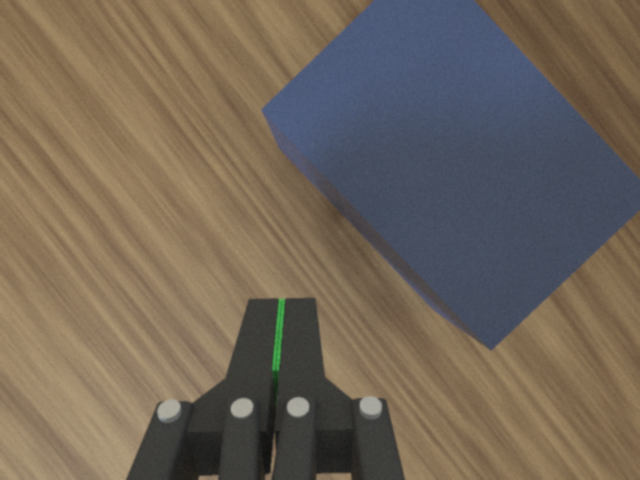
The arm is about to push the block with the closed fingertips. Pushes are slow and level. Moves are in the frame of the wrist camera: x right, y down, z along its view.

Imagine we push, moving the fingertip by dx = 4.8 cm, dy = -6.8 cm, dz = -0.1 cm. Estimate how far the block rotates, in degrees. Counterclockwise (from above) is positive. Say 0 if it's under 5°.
-37

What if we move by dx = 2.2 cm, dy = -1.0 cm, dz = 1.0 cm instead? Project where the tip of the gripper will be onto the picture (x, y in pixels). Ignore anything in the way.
(356, 282)

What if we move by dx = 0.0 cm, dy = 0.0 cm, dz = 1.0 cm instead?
(286, 313)

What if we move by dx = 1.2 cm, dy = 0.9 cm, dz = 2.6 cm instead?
(323, 332)
